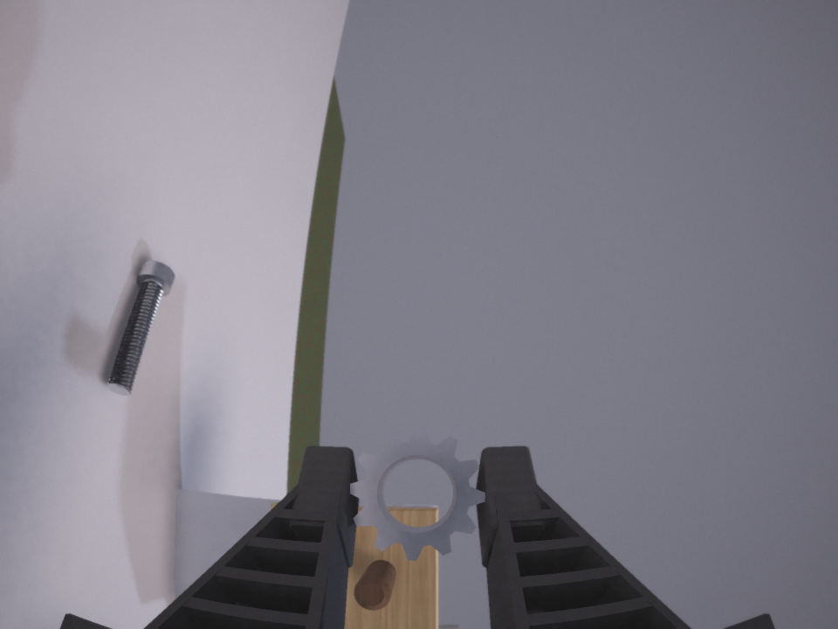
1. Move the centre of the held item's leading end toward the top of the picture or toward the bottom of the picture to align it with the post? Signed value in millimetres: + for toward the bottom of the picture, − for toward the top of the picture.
33.4
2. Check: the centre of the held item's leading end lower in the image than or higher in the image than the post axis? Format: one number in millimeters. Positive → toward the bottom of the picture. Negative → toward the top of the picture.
-33.4
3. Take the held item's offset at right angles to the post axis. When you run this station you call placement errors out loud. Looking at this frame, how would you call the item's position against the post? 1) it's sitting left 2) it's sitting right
2
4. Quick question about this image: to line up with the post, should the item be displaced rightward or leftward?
It should be displaced leftward.
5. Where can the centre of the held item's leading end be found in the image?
(418, 493)
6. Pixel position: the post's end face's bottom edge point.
(371, 606)
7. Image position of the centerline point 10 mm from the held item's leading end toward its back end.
(416, 493)
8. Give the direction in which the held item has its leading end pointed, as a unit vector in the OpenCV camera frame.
[0.03, 0.37, 0.93]
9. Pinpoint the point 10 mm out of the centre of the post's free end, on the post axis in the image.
(368, 601)
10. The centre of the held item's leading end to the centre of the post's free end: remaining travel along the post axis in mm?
Can't tell exactly when looking along the axis: about 38 to 54 mm. A side view would help.
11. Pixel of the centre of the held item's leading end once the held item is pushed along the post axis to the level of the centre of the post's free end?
(418, 492)
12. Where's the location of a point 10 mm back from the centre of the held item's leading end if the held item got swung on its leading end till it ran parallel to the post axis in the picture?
(418, 493)
